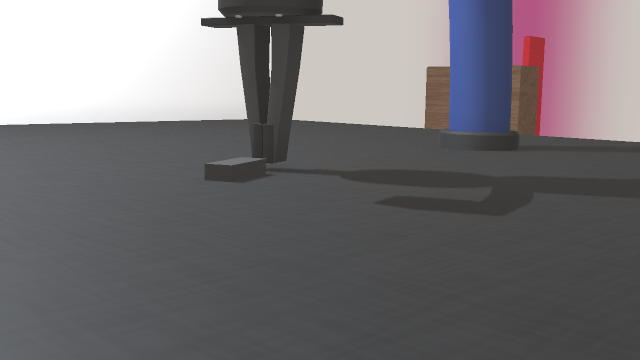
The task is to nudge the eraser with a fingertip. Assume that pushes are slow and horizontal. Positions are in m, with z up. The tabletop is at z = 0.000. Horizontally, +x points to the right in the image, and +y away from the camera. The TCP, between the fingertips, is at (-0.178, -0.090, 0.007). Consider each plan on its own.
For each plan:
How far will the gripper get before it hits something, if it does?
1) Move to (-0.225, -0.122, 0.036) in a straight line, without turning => All the way
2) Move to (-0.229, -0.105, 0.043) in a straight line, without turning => All the way
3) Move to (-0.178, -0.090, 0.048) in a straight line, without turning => All the way
